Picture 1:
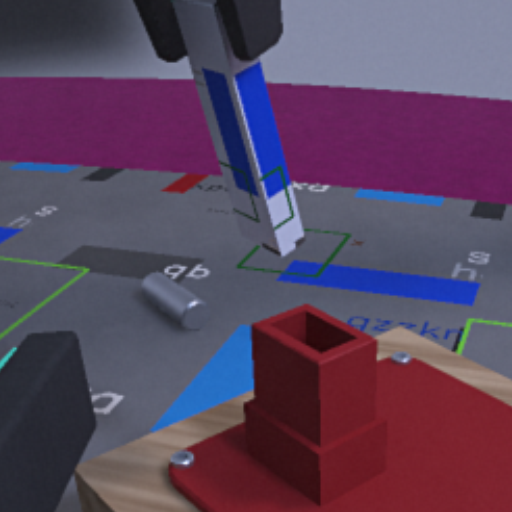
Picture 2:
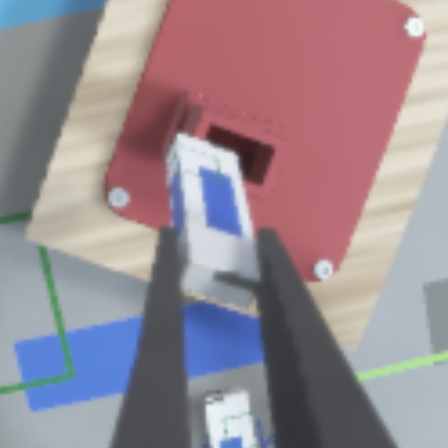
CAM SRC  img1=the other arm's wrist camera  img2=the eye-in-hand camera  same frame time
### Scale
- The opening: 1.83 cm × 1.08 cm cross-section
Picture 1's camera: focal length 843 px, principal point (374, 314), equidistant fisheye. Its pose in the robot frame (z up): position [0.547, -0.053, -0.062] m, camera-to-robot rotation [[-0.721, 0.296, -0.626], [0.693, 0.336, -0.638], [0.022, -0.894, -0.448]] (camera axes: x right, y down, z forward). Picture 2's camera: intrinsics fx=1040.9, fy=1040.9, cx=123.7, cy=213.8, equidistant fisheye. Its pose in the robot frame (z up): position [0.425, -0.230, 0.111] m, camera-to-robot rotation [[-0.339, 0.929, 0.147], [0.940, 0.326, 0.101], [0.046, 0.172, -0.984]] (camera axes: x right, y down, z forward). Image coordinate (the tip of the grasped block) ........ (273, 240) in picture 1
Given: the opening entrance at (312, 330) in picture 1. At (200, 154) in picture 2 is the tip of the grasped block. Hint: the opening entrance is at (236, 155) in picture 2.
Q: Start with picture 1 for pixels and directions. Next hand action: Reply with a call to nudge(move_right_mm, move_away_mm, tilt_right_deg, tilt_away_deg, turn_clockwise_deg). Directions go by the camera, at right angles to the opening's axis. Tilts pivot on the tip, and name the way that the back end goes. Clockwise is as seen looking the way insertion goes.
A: nudge(8.4, -8.0, 12, 14, 1)
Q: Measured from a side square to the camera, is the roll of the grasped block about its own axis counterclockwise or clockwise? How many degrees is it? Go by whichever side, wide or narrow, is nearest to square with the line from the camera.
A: 31.1 degrees counterclockwise
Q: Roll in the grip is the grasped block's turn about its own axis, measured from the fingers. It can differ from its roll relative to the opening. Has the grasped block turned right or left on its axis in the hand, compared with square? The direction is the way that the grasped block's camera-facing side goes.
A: Left
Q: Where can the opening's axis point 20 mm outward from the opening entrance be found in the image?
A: (311, 248)
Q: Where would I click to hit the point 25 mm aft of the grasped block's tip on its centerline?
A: (246, 144)
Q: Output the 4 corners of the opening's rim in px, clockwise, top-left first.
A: (269, 324), (305, 310), (358, 337), (321, 353)
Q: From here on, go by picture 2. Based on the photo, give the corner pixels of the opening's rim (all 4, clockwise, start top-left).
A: (210, 123), (276, 147), (261, 187), (195, 163)
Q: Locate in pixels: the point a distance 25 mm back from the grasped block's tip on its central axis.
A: (207, 202)
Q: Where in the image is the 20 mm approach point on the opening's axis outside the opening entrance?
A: (249, 165)
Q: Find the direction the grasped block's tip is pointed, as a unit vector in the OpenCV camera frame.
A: [0.00, -0.46, 0.89]
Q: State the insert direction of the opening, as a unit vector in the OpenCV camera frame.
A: [-0.05, -0.17, 0.98]
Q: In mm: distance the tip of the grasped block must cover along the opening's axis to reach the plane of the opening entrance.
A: 19 mm
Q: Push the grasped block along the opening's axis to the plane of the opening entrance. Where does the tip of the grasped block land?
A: (191, 146)
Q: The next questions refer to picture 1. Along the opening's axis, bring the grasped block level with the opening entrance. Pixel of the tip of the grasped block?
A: (275, 315)
